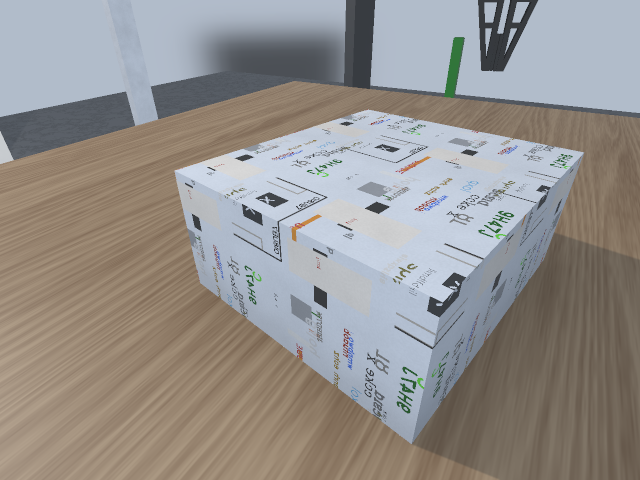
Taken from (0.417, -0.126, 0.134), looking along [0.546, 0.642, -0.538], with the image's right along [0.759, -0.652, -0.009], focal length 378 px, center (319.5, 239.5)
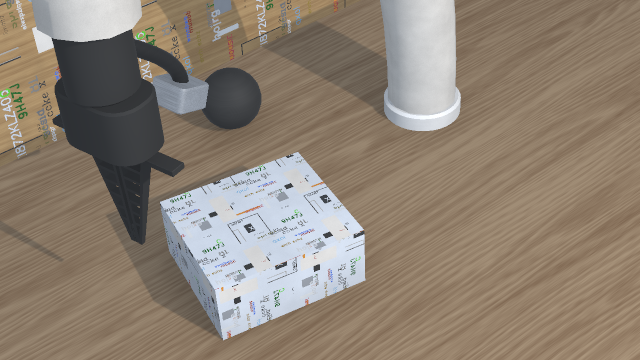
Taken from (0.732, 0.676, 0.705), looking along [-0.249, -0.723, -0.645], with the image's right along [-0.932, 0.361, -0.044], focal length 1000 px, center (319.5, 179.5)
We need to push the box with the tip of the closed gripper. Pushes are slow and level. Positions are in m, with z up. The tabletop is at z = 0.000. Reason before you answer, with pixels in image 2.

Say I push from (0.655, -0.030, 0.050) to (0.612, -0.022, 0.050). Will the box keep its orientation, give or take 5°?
Center of mass: (262, 241)
Path: (158, 246) to (203, 239)
Looking along the push, its line passes 0.001 m right of the center of mass.
That leaves almost no lever to turn it.
Answer: Yes.
